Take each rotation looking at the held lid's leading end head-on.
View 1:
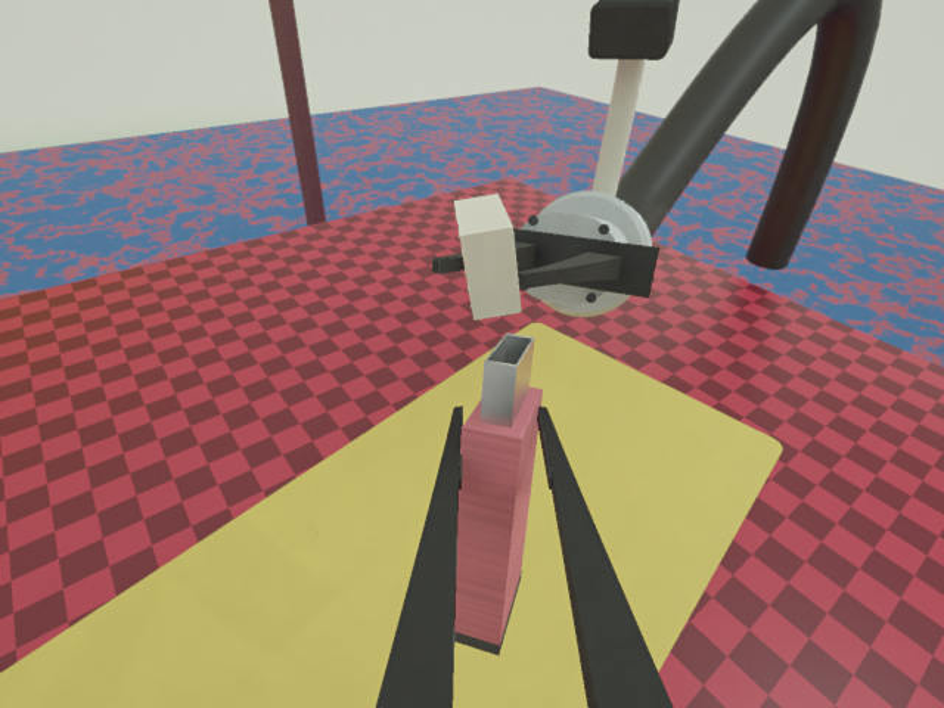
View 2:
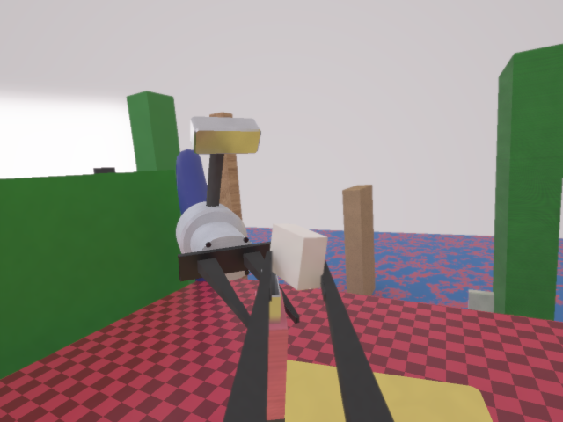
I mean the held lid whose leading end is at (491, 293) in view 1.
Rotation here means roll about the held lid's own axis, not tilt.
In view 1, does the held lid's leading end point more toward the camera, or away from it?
away

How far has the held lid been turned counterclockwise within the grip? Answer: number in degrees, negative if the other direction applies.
-28

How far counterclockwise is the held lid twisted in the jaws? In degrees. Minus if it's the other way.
-28
